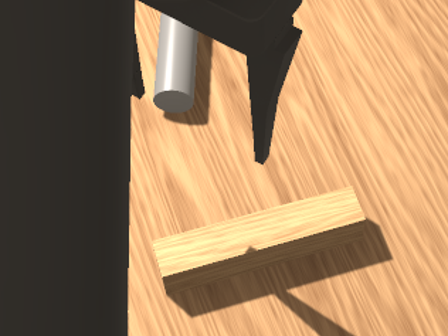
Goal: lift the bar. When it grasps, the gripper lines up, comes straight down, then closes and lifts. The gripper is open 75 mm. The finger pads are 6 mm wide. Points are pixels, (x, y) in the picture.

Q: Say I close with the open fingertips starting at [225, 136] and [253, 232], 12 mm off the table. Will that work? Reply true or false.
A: false
